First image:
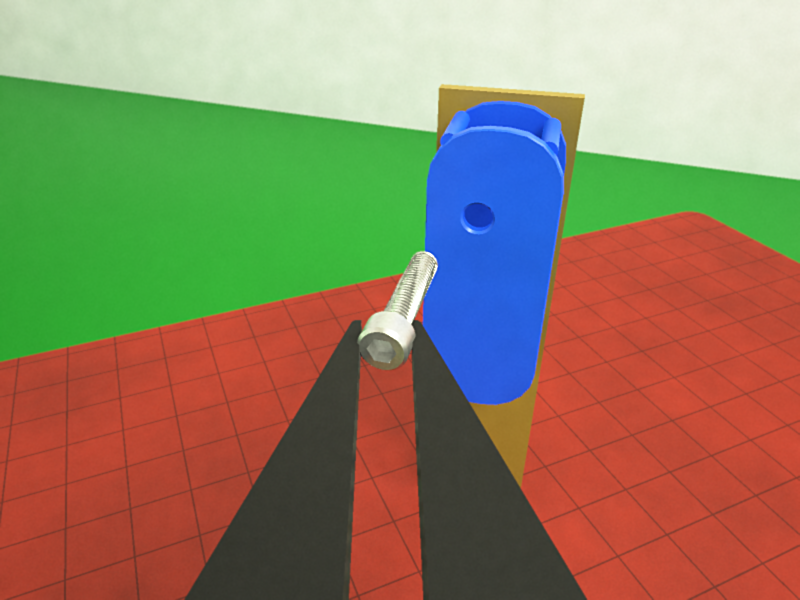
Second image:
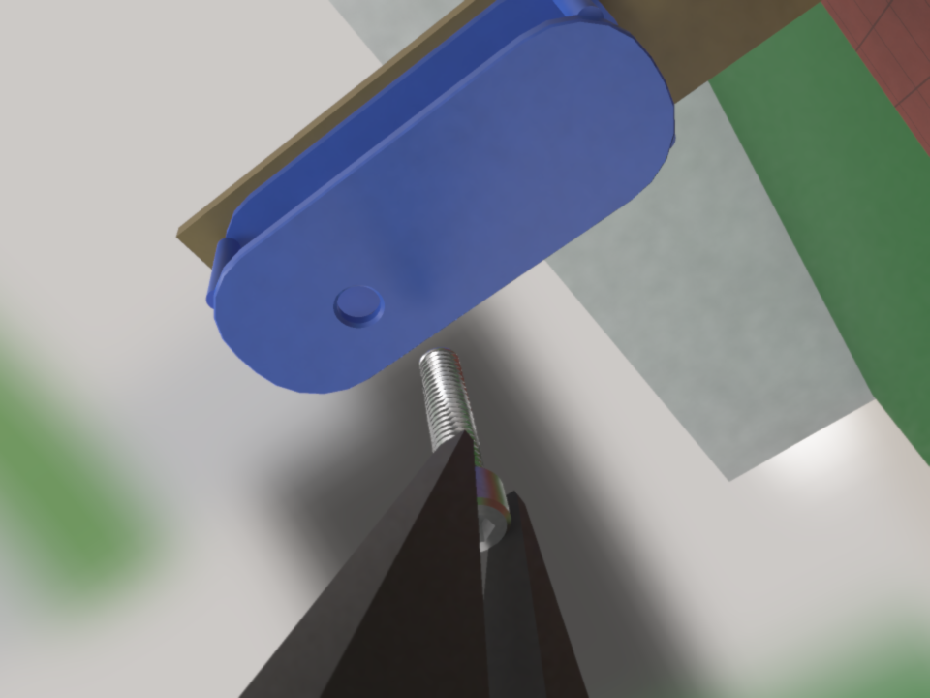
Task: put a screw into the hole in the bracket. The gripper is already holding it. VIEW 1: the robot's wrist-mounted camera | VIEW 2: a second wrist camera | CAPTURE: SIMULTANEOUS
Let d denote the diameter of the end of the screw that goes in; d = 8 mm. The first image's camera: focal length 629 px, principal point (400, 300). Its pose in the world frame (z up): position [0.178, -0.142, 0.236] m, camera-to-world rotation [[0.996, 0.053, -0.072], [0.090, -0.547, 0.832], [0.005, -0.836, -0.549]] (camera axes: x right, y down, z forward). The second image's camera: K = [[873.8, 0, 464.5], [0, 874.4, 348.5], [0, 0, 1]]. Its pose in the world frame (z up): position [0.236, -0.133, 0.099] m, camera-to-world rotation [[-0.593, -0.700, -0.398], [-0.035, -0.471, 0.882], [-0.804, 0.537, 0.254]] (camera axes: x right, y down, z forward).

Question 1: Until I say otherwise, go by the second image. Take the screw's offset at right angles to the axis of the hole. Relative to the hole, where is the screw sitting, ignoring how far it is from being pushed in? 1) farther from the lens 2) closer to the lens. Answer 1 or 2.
1

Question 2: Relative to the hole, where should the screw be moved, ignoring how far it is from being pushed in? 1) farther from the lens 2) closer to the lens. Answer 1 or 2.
2

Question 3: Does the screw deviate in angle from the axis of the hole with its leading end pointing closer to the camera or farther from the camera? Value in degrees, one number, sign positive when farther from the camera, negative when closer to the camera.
-1

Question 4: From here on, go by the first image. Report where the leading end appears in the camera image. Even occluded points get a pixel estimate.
(424, 263)

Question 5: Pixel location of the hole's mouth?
(477, 218)

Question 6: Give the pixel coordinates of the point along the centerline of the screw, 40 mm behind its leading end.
(384, 345)

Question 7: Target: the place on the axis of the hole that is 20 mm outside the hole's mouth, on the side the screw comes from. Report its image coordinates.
(466, 250)

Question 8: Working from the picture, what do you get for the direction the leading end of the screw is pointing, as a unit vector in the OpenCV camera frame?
[0.27, -0.53, 0.81]

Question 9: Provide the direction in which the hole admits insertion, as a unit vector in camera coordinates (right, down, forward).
[0.24, -0.53, 0.81]

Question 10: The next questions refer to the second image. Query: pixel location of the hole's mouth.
(359, 306)

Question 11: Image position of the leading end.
(439, 363)

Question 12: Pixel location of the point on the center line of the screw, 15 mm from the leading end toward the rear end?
(449, 414)

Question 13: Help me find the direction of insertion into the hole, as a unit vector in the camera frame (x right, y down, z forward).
[-0.13, -0.57, 0.81]

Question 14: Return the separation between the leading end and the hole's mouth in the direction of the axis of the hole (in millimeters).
14.1 mm

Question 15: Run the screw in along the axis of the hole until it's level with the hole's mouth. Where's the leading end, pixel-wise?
(432, 322)

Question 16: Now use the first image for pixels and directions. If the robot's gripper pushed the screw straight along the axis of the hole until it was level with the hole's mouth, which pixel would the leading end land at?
(434, 240)

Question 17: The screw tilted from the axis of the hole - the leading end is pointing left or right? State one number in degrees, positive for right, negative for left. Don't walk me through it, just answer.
1

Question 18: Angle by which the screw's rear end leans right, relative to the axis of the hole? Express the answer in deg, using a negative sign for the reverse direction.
-1
